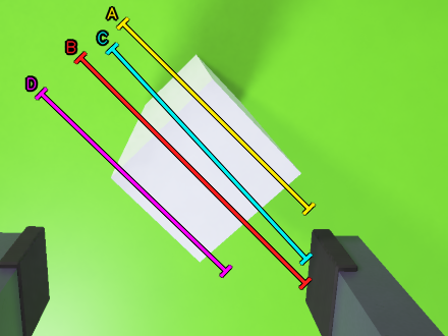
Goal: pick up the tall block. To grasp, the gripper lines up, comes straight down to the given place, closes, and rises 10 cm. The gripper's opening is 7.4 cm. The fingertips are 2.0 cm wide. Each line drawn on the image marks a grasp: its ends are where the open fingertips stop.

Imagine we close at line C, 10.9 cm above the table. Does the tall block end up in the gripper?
Yes.
